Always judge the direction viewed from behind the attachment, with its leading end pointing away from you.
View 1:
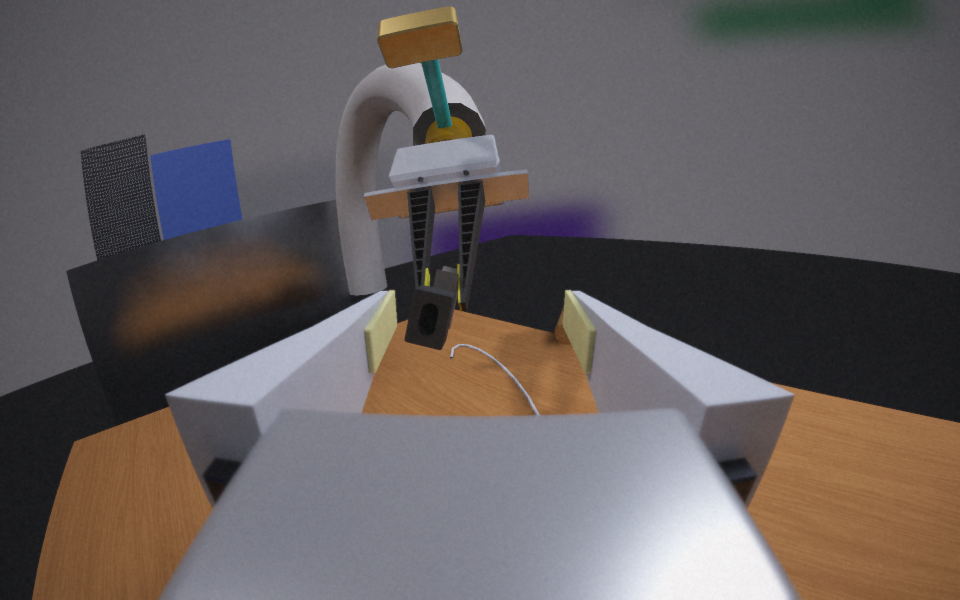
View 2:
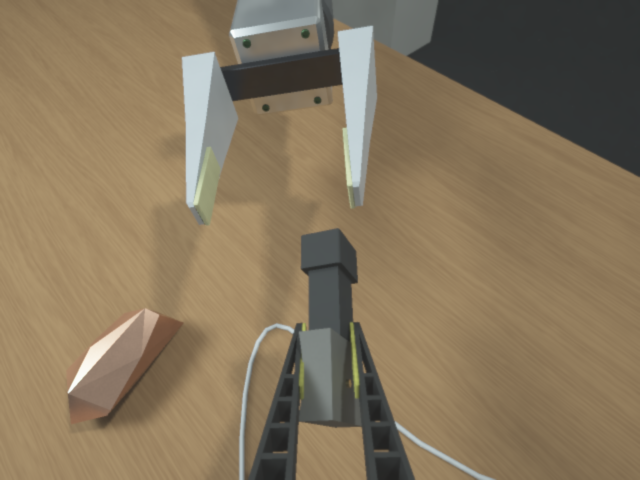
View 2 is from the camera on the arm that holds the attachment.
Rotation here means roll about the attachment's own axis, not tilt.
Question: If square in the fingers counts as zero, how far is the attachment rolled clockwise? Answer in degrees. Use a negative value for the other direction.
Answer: -20

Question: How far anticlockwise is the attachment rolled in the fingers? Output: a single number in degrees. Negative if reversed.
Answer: 20
